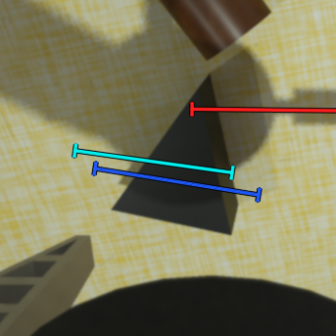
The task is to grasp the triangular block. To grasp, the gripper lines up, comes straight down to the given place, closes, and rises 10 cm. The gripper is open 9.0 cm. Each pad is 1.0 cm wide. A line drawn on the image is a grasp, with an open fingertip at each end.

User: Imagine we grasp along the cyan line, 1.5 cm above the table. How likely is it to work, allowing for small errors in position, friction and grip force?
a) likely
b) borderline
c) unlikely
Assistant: a
